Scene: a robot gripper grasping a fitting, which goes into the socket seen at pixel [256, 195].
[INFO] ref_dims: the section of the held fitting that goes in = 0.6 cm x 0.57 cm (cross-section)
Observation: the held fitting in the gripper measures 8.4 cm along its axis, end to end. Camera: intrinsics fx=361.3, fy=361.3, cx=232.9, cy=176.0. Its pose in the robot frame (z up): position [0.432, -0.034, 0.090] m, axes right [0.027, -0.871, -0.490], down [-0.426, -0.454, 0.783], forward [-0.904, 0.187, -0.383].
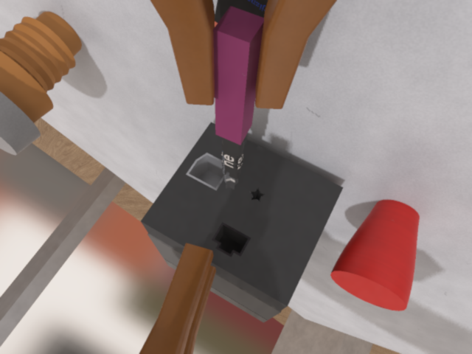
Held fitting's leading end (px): (230, 184)
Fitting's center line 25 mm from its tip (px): (232, 155)
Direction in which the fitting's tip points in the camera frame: [-0.03, 0.45, 0.89]
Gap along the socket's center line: 7 mm
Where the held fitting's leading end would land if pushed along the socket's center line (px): (230, 190)
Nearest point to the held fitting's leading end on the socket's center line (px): (258, 189)
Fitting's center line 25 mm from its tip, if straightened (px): (232, 156)
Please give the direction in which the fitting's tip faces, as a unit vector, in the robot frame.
[-1.00, -0.01, 0.03]
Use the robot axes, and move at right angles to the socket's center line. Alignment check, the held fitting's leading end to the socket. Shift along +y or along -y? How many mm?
11 mm -y
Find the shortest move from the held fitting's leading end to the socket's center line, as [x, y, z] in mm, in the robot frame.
[0.0, -11.4, -3.8]
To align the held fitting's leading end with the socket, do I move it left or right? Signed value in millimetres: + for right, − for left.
12
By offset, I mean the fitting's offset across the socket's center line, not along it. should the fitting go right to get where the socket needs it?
yes
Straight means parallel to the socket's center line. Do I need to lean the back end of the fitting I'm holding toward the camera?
Yes.
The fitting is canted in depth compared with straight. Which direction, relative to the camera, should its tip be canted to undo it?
Away from the camera
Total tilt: 1.8°
